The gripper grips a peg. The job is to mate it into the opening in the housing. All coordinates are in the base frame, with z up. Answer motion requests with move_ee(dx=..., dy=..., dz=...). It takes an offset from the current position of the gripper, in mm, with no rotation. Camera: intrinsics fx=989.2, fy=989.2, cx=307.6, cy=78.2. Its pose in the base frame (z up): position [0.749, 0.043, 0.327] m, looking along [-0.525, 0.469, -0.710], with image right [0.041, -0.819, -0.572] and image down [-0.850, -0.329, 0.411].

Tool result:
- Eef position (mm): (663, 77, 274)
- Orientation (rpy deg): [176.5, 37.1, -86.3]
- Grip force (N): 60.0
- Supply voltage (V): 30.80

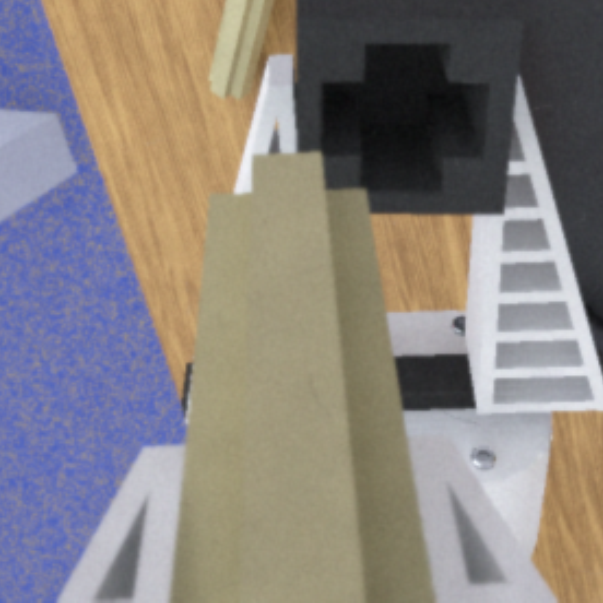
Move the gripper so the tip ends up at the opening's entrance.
move_ee(dx=8, dy=-6, dz=-21)

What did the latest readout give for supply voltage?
30.80 V
